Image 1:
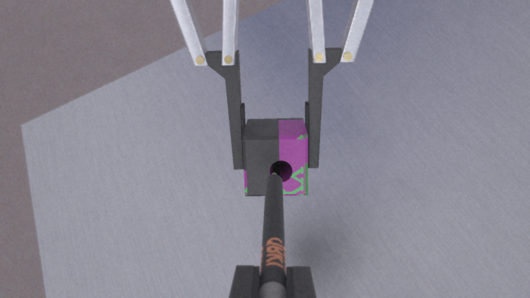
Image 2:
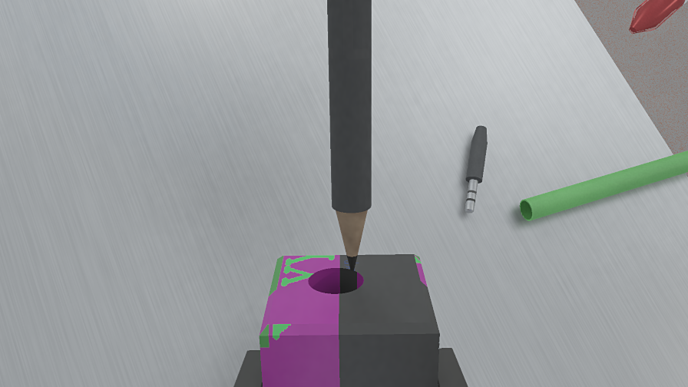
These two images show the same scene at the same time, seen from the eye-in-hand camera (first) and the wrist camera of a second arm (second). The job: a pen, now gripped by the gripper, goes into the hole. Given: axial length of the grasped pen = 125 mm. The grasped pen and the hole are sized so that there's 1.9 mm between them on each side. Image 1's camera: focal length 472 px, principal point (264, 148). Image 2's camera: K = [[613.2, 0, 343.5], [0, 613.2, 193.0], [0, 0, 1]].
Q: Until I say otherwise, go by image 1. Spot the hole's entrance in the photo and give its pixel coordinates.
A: (281, 171)

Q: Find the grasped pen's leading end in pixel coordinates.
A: (274, 172)

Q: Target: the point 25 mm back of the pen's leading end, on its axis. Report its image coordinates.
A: (274, 189)

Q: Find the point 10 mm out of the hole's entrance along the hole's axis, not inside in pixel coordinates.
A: (281, 177)

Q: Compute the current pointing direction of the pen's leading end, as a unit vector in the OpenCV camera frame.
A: [0.02, -0.26, 0.96]

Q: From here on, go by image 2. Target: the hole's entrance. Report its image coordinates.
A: (335, 280)

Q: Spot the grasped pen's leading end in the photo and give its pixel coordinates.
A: (352, 269)

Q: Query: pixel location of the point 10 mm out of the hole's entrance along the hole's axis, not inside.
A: (335, 238)

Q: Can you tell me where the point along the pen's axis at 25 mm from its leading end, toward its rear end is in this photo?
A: (351, 158)

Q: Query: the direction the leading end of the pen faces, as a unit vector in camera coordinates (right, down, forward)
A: [0.01, 0.94, 0.34]

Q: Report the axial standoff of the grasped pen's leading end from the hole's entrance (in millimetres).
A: 3

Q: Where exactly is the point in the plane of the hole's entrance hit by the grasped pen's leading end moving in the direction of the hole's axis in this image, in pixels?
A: (352, 280)

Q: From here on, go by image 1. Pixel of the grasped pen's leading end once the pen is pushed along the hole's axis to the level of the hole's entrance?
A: (274, 171)

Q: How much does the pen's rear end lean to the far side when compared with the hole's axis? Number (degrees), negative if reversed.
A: 0.0

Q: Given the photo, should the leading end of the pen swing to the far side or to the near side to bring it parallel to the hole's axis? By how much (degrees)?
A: 0.0 degrees

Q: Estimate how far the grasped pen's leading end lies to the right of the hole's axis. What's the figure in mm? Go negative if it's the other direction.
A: -4

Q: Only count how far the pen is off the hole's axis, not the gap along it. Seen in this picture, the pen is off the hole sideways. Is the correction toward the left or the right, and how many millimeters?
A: Toward the right, 4 mm
